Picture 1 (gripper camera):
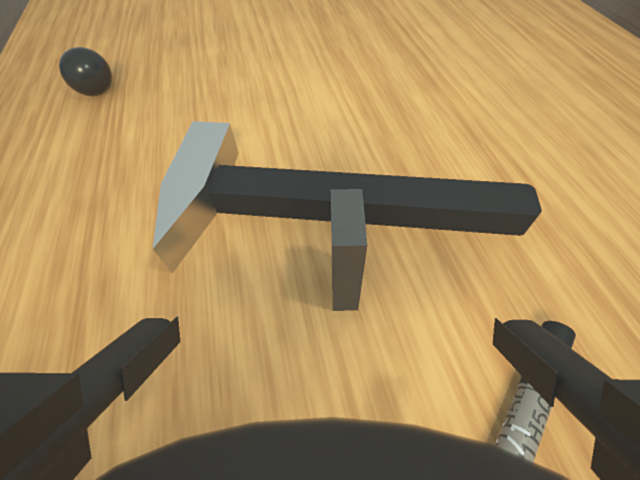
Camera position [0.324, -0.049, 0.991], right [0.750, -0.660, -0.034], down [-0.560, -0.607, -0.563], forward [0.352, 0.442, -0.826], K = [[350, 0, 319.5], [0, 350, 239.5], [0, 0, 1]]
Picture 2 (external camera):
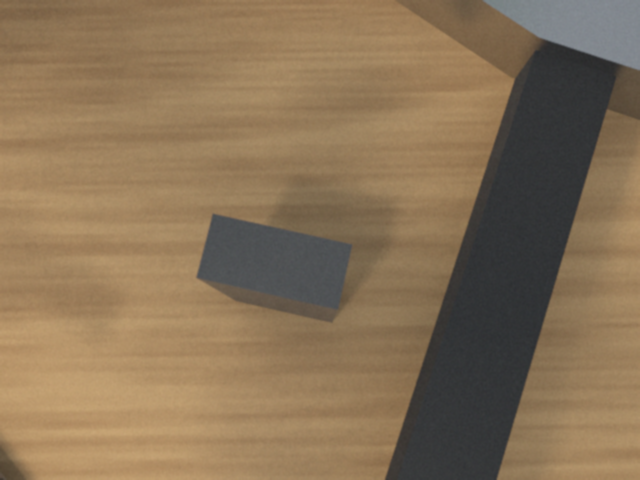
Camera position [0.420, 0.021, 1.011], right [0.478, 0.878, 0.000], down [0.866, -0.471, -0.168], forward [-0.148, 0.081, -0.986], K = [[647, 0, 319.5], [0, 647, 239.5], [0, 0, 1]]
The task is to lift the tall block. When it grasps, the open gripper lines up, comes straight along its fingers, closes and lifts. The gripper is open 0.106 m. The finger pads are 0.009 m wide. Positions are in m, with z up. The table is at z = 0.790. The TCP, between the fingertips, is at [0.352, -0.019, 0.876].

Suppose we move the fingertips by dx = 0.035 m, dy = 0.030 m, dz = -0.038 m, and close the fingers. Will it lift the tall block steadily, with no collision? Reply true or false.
true

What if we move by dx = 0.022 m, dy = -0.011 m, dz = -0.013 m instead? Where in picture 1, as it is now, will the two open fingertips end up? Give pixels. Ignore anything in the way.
[257, 325] and [540, 326]

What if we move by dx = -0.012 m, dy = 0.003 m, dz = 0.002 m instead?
[138, 343] and [463, 346]

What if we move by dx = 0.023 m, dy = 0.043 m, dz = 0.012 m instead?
[168, 200] and [440, 198]

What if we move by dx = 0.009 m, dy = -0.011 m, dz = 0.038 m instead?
[175, 284] and [612, 285]

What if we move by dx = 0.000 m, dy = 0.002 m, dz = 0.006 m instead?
[169, 317] and [494, 319]

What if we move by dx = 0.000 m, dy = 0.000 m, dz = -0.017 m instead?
[195, 345] and [476, 347]

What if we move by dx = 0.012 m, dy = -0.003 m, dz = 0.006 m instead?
[210, 306] and [529, 307]
